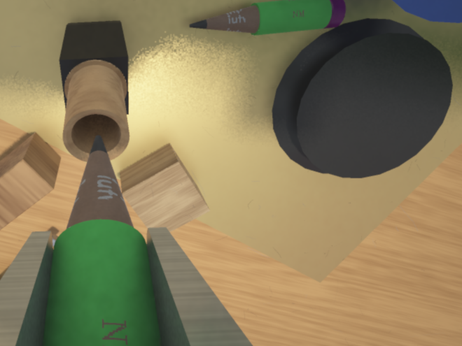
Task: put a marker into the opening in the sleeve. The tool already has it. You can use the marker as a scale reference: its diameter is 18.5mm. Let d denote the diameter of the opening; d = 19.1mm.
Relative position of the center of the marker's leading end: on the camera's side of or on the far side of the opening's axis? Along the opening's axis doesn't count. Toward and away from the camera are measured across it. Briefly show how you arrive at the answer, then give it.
Leading end at (98, 137), opening at (96, 137)
Gap along the axis ≈ 25.1 mm
Pushed straight in, it lands at (97, 95)
Its miss has a component of 42.5 px towards the camera
Scale that way ≈ 2.3 px/mm
Offset = 42.5 / 2.3 = 18.5 mm
Answer: Camera's side

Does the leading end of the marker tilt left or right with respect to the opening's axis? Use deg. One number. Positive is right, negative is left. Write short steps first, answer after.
Leading end at (98, 137)
50 mm back along its center line: (101, 314)
If it were straight, that would be at (101, 314)
The difference has a component of 0.0 px right
At about 5.95 px/mm, that's 0.0 / 5.95 = 0.0 mm
Its tail end leans asin(0.0 / 50) = 0° that way
Answer: 0

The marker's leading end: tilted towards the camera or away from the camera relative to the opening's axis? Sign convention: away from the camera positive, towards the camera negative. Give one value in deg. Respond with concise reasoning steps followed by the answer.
If it were straight, the marker would be seen about 37° from end-on
It's seen about 37° from end-on
Its tail end leans 37 - 37 = 0°
Answer: 0
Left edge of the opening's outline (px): (71, 138)
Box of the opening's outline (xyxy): [71, 116, 121, 157]
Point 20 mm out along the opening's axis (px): (96, 173)
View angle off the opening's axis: 37°
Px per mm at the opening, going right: 2.6
